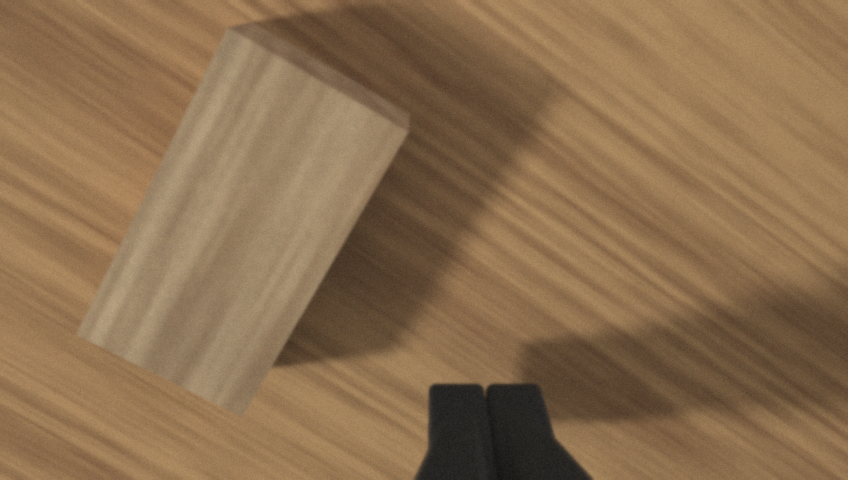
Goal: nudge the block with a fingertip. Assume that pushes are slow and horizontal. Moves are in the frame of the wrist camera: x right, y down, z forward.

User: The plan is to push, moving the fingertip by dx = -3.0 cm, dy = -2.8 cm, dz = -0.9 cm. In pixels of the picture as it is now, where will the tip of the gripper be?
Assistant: [277, 246]

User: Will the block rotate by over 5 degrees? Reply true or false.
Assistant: false

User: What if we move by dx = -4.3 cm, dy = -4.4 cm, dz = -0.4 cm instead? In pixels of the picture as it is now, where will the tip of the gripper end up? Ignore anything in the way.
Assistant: [198, 142]

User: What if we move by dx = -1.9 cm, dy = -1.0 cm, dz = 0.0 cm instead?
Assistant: [361, 363]
